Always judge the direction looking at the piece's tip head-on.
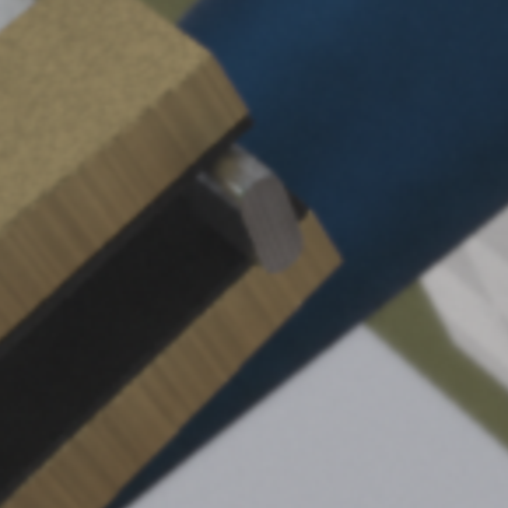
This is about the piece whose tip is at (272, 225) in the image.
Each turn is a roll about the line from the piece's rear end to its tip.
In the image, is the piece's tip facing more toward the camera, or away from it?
Toward
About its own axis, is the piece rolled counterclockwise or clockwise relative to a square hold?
Clockwise
